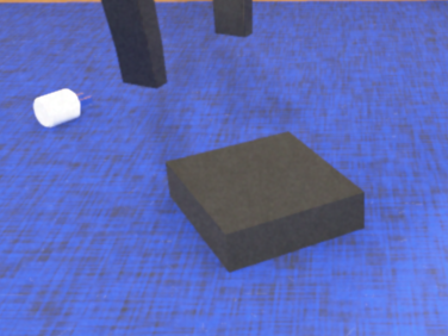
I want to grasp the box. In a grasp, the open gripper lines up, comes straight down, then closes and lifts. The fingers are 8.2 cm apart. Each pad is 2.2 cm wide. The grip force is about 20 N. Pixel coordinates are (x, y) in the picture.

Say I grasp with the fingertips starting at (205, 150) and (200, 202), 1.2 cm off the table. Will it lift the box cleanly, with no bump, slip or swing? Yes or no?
No
